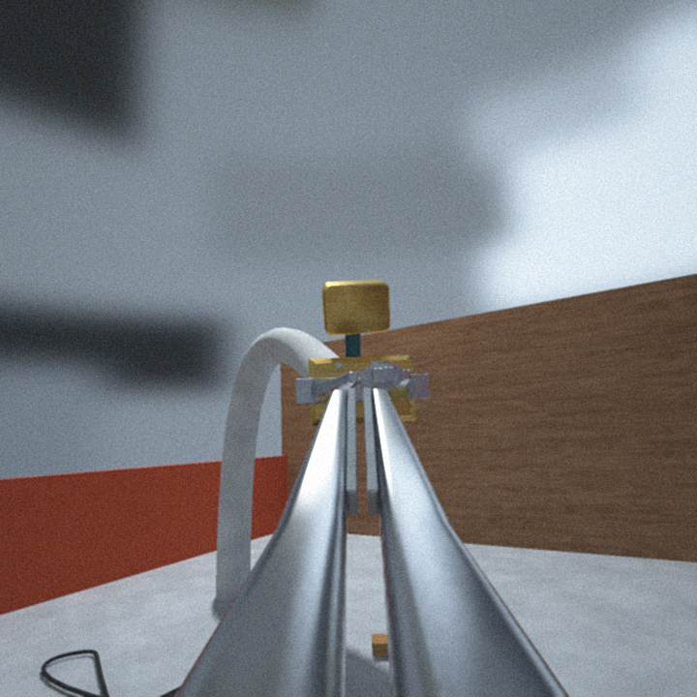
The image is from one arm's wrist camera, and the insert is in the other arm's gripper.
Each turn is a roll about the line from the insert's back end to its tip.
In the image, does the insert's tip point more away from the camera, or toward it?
Toward
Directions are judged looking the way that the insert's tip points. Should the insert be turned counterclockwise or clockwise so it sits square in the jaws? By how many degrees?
Counterclockwise, 3°
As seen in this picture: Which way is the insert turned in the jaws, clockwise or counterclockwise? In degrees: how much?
Counterclockwise, 3°
